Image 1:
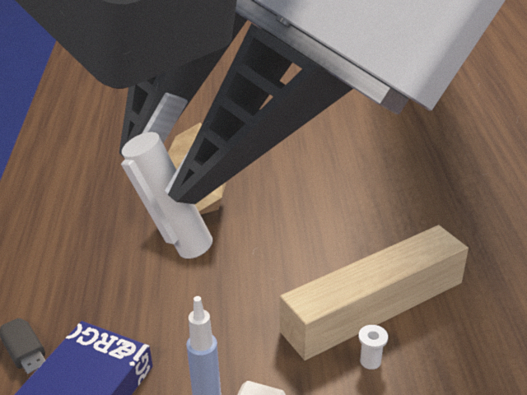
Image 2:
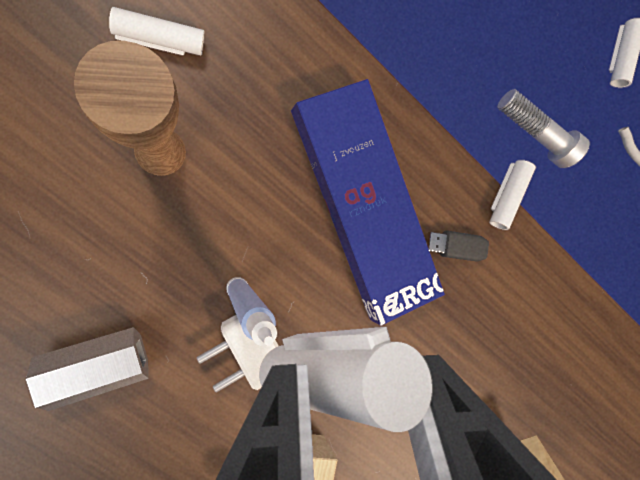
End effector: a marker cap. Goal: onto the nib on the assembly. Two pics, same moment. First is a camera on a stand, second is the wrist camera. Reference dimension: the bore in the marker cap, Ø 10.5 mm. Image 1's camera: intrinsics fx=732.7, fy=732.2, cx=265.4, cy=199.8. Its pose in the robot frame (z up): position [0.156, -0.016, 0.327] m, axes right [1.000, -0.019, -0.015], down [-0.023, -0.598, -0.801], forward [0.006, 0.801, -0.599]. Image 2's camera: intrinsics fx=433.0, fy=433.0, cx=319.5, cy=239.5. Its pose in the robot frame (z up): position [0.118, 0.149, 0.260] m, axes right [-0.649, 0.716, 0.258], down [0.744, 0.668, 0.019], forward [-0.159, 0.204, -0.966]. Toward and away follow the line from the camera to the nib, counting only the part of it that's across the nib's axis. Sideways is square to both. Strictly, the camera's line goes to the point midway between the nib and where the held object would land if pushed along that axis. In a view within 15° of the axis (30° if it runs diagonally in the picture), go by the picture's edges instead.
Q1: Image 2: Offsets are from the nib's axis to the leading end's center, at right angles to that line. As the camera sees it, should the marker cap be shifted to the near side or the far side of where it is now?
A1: the near side

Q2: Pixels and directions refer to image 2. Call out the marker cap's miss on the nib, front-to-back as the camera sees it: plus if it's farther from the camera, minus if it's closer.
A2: +1.6 mm

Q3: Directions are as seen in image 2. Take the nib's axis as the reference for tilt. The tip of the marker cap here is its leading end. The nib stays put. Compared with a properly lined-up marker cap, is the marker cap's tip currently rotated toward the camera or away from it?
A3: The tip is rotated 6° away from the camera.

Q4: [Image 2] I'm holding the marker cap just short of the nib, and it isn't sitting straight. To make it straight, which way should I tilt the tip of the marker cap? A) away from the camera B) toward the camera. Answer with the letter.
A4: B

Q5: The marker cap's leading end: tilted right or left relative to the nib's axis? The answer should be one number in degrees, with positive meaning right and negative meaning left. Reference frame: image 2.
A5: -18
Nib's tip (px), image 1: (197, 298)
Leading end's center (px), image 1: (195, 246)
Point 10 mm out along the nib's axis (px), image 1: (195, 279)
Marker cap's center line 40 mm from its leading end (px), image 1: (148, 159)
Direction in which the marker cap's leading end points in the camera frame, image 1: [0.34, 0.75, 0.57]
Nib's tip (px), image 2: (268, 341)
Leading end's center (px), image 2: (284, 372)
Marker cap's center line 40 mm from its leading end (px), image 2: (375, 383)
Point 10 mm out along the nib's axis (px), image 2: (273, 349)
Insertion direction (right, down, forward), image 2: [-0.26, -0.02, 0.97]
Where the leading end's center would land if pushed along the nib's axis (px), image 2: (269, 346)
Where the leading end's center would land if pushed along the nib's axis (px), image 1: (200, 296)
